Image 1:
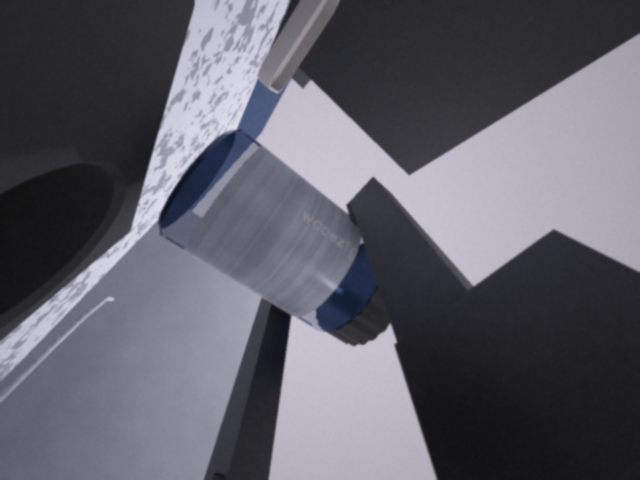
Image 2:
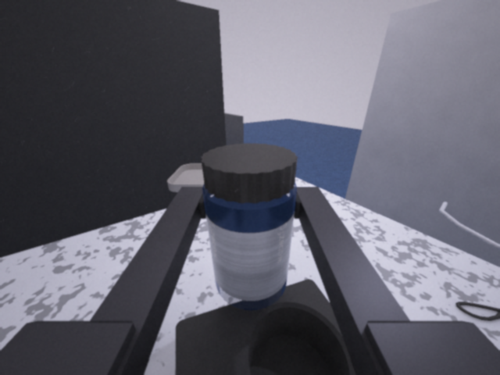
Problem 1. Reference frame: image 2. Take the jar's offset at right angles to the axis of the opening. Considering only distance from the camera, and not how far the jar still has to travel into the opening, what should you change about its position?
Move it closer to the camera
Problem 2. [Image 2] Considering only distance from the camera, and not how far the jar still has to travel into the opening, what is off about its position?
It is too far from the camera
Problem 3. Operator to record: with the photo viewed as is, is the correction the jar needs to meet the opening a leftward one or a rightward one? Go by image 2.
Rightward
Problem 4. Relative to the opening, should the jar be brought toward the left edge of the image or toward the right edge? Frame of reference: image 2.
It should be brought toward the right edge.
